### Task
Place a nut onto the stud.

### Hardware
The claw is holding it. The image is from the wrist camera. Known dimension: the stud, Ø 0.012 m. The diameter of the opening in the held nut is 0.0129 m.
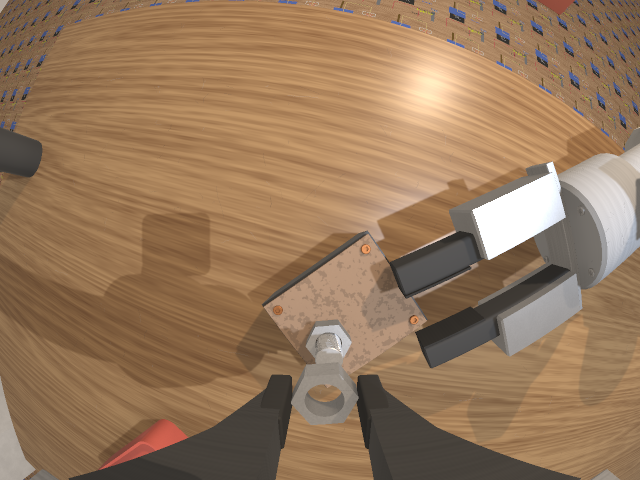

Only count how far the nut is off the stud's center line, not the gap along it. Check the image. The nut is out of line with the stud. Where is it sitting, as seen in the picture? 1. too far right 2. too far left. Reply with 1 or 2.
2

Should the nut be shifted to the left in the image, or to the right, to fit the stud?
It should be shifted to the right.

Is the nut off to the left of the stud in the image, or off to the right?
It's off to the left.

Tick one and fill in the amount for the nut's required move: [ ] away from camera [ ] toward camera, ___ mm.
Toward camera, 2 mm

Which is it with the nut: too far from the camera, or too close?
Too far from the camera, 2 mm.

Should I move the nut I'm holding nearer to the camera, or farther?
I should move it nearer.
